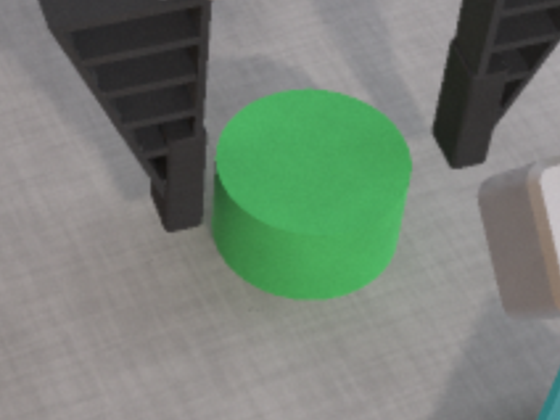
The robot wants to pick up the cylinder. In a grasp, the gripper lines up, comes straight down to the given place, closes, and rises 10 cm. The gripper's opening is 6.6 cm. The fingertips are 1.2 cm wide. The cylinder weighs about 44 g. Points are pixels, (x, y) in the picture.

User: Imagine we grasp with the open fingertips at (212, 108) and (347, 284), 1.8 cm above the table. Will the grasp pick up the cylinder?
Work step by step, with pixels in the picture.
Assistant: Way in: clear.
The fingers overlap it by 0.8 cm from their tips.
Width at the pads: 4.7 cm
Once gripped, the pads press on it about 5° from head-on.
Weight: about 44 g
Center of mass: (309, 193), 1.0 cm horizontally from the middle of where it's gripped
The pads can hold that.
Answer: Yes
